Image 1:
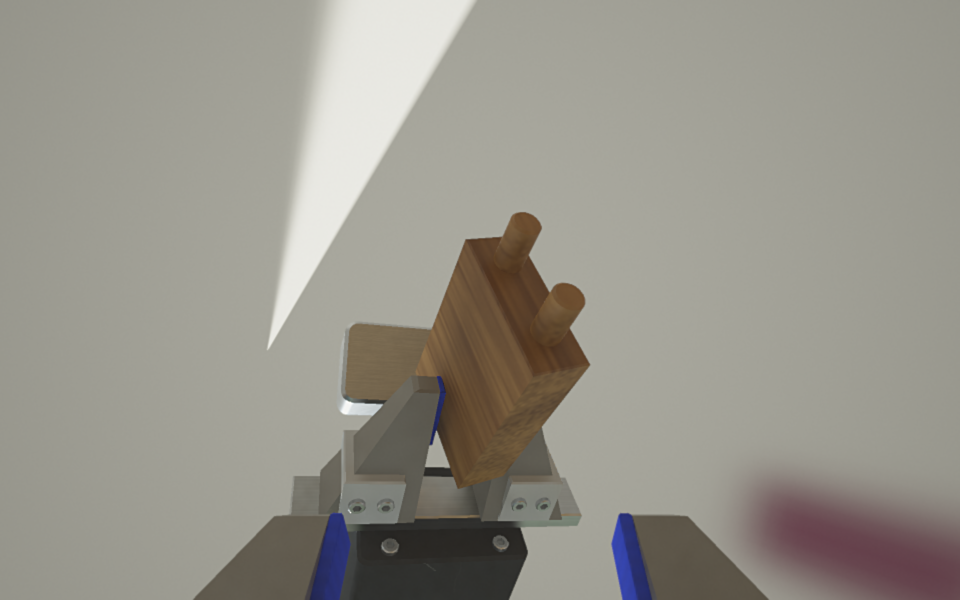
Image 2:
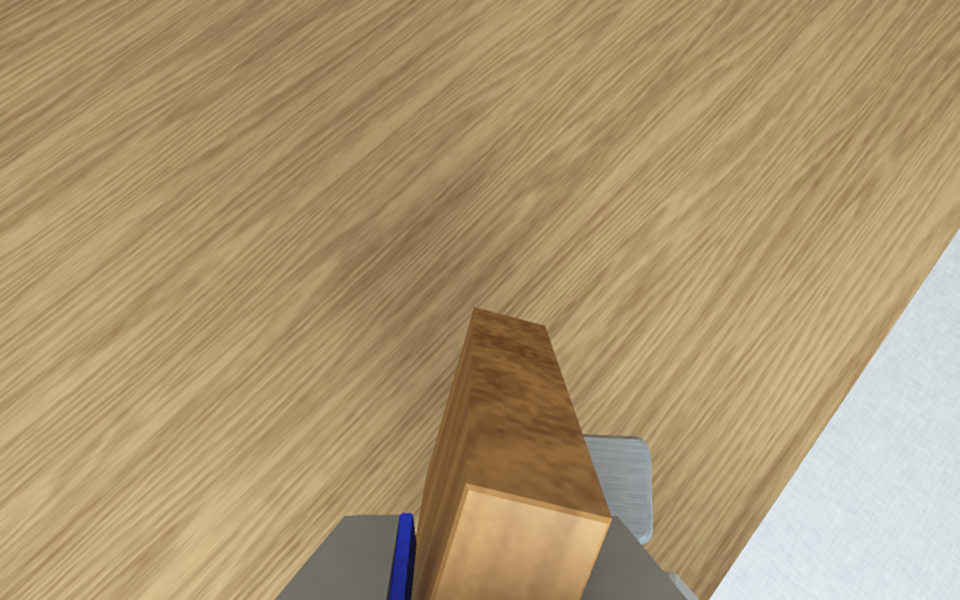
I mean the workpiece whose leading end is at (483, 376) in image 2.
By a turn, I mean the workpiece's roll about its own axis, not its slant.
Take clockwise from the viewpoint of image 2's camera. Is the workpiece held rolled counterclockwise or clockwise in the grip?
clockwise
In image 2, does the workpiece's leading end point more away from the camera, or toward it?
away
